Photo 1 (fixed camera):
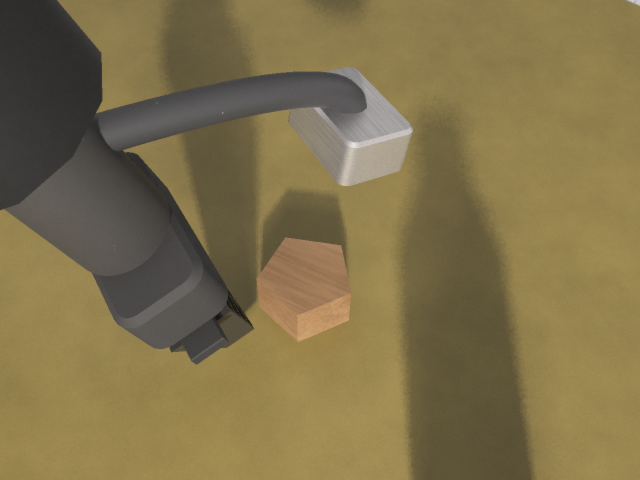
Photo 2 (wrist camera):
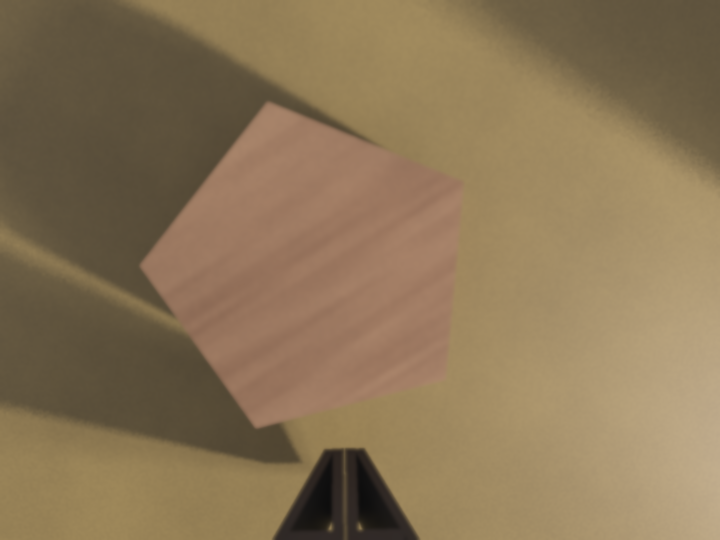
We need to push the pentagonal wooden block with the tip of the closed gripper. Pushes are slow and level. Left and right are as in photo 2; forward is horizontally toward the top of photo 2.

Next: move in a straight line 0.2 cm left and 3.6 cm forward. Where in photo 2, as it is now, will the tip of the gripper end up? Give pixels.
[332, 304]

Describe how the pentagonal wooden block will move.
It slides along with almost no turn.
